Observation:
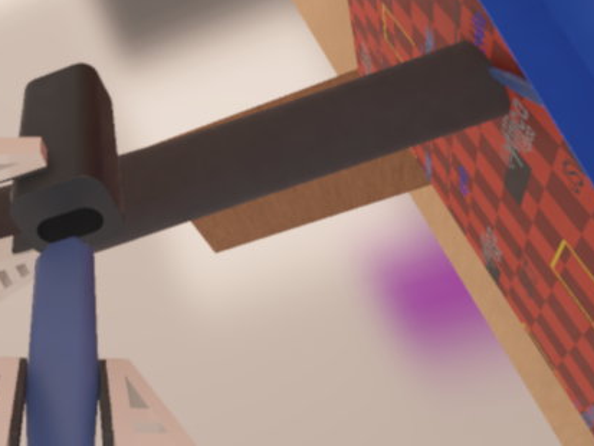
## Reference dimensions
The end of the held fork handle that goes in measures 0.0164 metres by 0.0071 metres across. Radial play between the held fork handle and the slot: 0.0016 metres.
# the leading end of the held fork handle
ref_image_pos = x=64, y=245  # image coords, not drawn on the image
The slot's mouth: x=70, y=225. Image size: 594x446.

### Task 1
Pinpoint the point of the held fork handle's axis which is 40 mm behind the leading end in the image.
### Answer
x=61, y=404
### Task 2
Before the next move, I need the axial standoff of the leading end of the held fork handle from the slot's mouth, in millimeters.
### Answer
7.1 mm
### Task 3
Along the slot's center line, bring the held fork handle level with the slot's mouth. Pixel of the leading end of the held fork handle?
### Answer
x=65, y=224
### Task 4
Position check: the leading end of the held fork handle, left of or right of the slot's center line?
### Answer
left
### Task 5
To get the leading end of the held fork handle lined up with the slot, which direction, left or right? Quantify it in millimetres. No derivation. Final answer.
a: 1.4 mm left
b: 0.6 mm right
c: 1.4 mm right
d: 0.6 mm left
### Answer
c
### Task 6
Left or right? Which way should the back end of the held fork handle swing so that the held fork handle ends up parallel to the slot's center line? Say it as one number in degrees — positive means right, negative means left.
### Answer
0.2
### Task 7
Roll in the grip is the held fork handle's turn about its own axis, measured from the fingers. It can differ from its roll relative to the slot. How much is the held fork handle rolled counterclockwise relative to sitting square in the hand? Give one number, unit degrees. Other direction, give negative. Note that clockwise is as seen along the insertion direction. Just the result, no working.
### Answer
25.3
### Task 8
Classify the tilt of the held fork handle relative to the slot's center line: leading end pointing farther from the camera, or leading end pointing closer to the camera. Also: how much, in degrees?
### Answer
farther, 0.6 degrees
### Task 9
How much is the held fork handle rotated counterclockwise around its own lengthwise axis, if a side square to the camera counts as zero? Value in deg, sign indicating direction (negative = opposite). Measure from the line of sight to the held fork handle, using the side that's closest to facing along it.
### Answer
25.3
